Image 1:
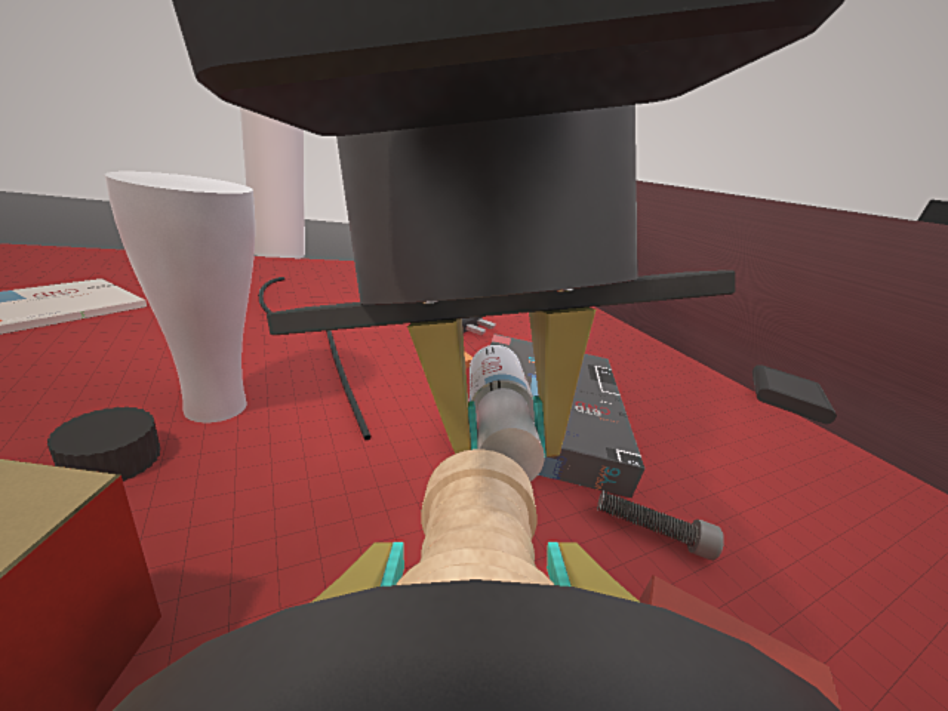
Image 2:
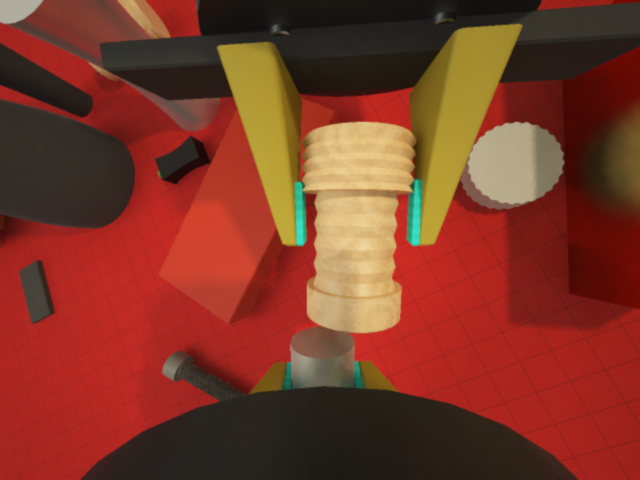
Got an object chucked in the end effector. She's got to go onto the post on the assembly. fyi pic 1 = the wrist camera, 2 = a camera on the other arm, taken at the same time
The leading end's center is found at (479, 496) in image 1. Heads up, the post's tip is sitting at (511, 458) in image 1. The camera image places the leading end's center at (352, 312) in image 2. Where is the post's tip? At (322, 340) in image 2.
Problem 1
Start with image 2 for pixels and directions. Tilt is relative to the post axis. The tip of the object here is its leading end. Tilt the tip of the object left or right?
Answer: Right
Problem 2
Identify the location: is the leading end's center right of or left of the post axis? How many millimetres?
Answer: 8.7 mm right
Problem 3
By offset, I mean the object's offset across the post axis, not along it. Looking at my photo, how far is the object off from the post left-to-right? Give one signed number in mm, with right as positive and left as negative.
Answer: +8.7 mm
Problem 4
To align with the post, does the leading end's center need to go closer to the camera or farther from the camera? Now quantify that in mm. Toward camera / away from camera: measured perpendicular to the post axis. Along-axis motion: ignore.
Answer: 7.9 mm closer
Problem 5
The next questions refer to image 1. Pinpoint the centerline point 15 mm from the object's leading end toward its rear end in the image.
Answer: (478, 538)
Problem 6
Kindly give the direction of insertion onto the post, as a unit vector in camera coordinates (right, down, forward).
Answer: [0.00, -0.26, 0.97]
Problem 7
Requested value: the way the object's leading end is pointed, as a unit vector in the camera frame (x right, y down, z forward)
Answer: [0.03, -0.27, 0.96]
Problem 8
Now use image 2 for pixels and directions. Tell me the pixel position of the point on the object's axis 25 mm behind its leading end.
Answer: (354, 229)
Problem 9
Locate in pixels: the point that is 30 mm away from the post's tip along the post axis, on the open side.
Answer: (320, 232)
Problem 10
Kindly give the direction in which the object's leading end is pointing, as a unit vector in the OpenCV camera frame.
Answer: [-0.01, 0.99, 0.12]
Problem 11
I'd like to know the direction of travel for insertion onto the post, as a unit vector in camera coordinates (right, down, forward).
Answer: [0.02, 0.99, 0.13]
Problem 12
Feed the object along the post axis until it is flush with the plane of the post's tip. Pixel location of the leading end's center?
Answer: (352, 327)
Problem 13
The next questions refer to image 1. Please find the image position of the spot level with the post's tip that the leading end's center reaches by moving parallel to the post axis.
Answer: (479, 485)
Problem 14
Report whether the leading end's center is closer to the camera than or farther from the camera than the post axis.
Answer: Farther
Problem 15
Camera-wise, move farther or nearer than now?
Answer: Nearer
